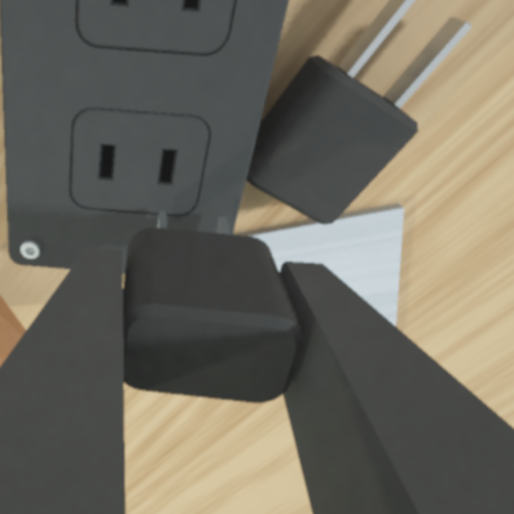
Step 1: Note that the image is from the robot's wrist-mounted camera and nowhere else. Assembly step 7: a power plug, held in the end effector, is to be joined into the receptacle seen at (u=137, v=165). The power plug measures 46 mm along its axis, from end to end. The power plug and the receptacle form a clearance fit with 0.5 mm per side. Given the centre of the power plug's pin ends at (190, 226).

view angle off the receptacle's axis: 23°
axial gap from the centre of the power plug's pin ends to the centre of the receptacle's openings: 3 mm

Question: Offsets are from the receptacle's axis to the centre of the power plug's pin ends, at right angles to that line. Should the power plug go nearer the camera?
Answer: Yes

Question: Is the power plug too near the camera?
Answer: No

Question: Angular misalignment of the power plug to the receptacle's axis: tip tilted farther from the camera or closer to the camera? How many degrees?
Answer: 5° farther

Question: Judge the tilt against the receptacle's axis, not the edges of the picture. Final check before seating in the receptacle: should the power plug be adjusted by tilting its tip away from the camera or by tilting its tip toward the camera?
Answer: It should be adjusted by tilting its tip 5° toward the camera.
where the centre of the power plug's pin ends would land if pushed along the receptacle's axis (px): (189, 220)
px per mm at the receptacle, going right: 4.8
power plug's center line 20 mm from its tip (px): (195, 271)
